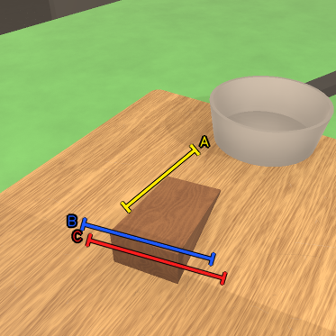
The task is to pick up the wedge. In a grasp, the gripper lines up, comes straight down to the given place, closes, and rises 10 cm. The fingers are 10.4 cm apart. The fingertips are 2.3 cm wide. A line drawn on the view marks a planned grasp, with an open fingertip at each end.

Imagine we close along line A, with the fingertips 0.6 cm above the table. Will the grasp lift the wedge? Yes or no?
No
